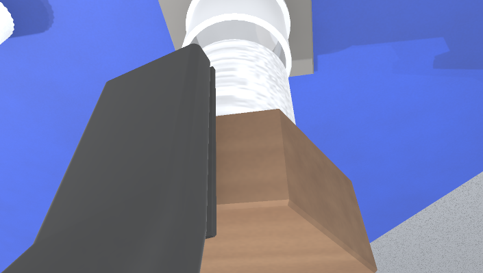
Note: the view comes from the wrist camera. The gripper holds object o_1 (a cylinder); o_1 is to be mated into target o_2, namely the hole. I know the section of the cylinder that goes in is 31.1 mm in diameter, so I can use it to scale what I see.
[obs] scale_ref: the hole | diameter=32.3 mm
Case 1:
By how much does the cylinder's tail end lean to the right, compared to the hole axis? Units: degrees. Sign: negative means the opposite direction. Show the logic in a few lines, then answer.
Tip at (235, 83)
50 mm back along its center line: (227, 245)
If it were straight, that would be at (225, 244)
The difference has a component of 1.6 px to the right
At about 5.49 px/mm, that's 1.6 / 5.49 = 0.3 mm
Its tail end leans asin(0.3 / 50) = 0° that way
So: 0
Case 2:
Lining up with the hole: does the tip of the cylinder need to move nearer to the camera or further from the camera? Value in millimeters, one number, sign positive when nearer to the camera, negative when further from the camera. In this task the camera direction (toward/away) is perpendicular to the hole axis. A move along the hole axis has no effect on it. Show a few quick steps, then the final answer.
Tip at (235, 83), hole at (235, 67)
Gap along the axis ≈ 9.0 mm
Pushed straight in, it lands at (236, 66)
Its miss has a component of 0.3 px nearer to the camera
Scale that way ≈ 2.64 px/mm
Offset = 0.3 / 2.64 = 0.1 mm
So: -0.1
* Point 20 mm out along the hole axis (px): (232, 107)
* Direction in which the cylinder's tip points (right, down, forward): [0.05, -0.66, 0.75]
